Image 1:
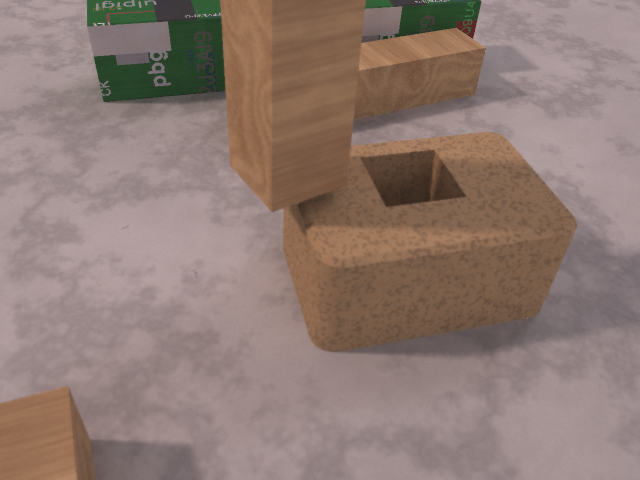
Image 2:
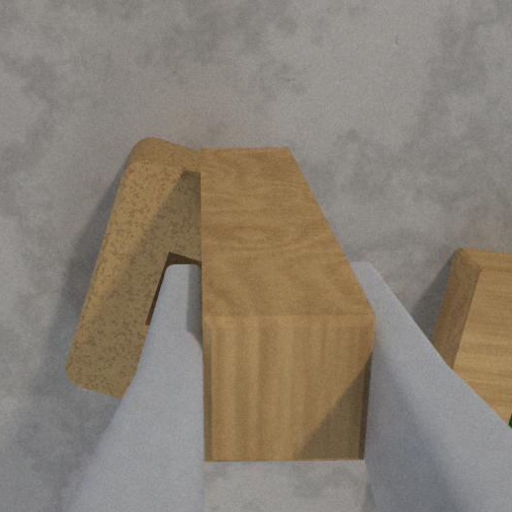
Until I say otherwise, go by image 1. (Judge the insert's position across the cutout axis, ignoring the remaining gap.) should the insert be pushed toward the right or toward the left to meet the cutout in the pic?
toward the right
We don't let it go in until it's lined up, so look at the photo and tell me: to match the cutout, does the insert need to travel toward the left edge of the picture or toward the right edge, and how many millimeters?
Toward the right edge, 35.4 mm
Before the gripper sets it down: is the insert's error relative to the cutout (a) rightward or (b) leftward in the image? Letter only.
b
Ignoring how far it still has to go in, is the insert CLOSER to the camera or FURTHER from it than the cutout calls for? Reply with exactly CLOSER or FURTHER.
CLOSER
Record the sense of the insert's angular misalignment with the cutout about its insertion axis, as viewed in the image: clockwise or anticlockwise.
anticlockwise
